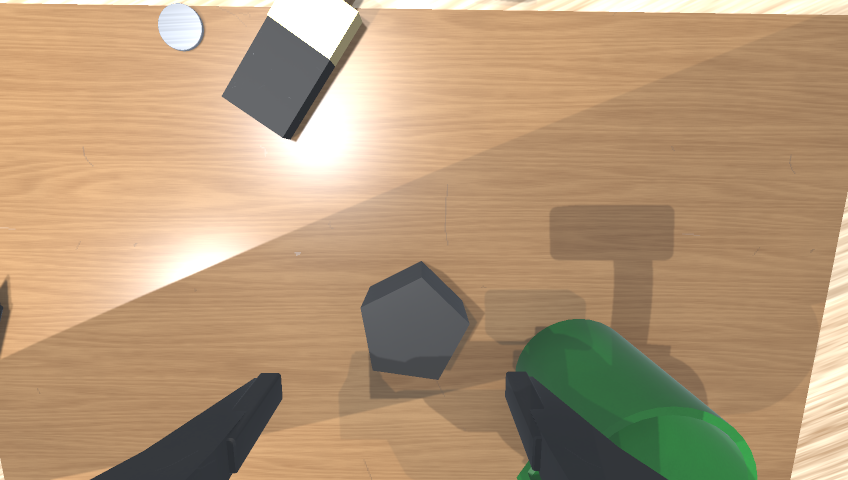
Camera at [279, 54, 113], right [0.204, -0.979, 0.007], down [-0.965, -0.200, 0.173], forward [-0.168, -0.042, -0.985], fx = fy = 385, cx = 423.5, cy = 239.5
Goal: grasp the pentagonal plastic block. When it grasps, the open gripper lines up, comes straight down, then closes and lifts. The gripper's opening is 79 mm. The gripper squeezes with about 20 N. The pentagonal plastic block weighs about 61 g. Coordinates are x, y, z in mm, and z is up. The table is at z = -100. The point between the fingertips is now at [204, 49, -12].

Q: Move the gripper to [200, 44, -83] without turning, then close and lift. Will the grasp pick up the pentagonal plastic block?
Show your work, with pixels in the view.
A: Open fingertips: [336, 321] and [482, 321]
Their height above the table: 17 mm
Way in: clear.
The fingers overlap it by 19 mm from their tips.
Width at the pads: 49 mm
Once gripped, the pads press on it about 20° from head-on.
Weight: about 61 g
Center of mass: [413, 319], 3 mm horizontally from the middle of where it's gripped
The pads can hold that.
Answer: Yes
